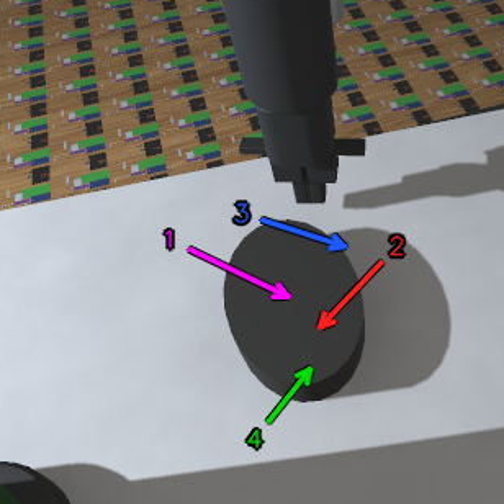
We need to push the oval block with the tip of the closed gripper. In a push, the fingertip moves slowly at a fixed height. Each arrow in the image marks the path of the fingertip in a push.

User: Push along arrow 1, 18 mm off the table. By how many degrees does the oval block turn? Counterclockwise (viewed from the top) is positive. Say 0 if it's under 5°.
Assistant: 0
